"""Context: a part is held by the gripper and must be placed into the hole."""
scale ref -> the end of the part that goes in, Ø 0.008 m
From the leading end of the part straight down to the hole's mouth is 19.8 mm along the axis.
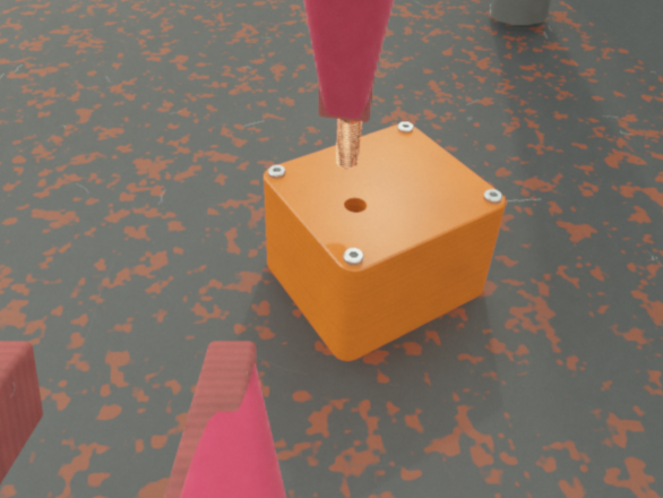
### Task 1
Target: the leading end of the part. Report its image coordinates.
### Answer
(347, 161)

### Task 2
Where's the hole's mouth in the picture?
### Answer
(355, 205)

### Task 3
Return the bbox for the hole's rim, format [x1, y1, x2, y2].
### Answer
[343, 197, 367, 212]

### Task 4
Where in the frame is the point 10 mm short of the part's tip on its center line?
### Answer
(348, 143)

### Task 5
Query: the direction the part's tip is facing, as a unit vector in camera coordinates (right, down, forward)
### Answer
[-0.01, 0.58, 0.81]

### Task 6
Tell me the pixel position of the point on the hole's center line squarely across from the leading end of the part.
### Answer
(358, 161)

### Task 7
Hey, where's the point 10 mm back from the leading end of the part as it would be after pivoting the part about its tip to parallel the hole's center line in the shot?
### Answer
(348, 137)

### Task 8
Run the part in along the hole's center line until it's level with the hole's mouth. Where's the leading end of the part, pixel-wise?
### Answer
(344, 204)

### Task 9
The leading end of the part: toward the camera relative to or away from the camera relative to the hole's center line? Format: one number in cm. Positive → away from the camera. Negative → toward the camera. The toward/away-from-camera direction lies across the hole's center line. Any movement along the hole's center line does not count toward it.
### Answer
0.00

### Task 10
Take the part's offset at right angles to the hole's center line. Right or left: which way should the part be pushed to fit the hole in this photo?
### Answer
It should be pushed to the right.

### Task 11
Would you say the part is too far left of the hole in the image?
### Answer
Yes

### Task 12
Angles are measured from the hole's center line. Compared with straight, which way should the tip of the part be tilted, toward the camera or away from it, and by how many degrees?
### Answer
Toward the camera, 17°
